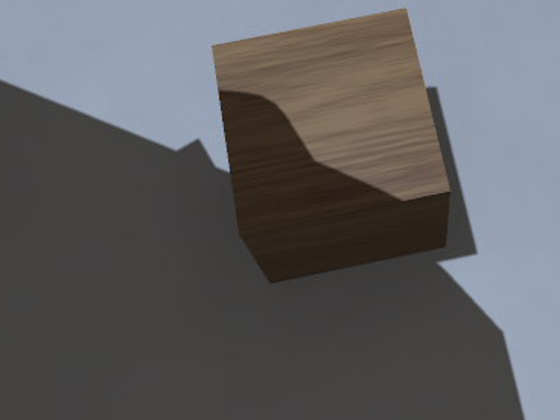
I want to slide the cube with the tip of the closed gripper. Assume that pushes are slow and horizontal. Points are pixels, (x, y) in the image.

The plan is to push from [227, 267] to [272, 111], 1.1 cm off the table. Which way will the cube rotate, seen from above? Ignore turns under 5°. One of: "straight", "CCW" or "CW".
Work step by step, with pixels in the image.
In the image, it goes mostly up.
The center of mass is at [335, 152]. Projected to the push's height, it's at [340, 172].
The push's line passes left of the center of mass.
Pushing up, left of the center of mass, turns it clockwise.
Answer: CW
